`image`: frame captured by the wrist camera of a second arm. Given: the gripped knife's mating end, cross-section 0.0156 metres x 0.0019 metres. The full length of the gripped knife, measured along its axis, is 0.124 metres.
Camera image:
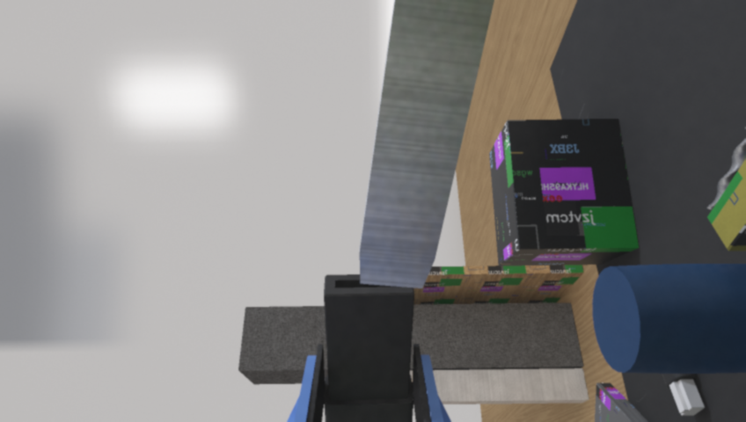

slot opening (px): (368, 283)
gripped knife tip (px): (391, 284)
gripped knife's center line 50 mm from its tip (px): (435, 46)
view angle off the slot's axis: 52°
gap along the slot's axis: 12.2 mm
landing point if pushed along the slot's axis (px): (390, 327)
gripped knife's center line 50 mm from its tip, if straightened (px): (398, 44)

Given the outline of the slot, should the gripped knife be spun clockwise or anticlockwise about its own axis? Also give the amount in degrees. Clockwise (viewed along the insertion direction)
0°

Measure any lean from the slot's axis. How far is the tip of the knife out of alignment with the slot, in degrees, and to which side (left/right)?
7 degrees, left

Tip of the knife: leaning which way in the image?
Left

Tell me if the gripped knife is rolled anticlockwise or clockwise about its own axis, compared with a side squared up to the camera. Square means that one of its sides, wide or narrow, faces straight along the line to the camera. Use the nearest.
anticlockwise

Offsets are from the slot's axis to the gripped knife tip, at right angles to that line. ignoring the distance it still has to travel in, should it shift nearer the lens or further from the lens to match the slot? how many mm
further from the lens, 16.0 mm

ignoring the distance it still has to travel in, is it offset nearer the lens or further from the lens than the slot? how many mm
nearer the lens, 16.0 mm
